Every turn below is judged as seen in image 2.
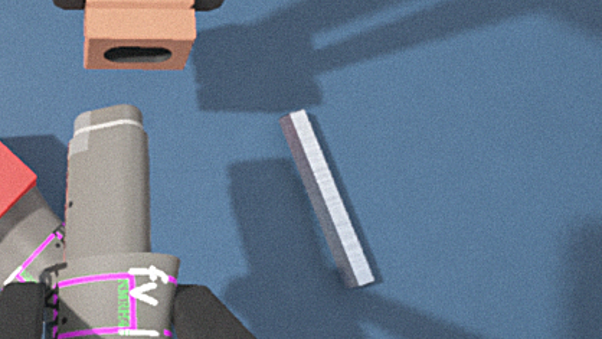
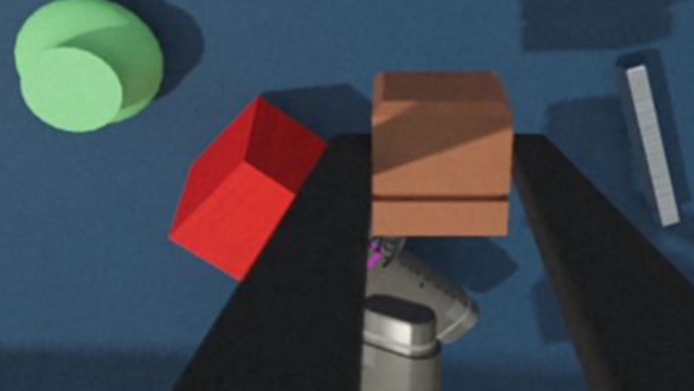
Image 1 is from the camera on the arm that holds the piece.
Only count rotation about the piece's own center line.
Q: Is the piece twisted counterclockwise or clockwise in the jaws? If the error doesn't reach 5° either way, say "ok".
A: clockwise

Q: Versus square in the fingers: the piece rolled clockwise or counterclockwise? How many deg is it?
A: clockwise, 26°
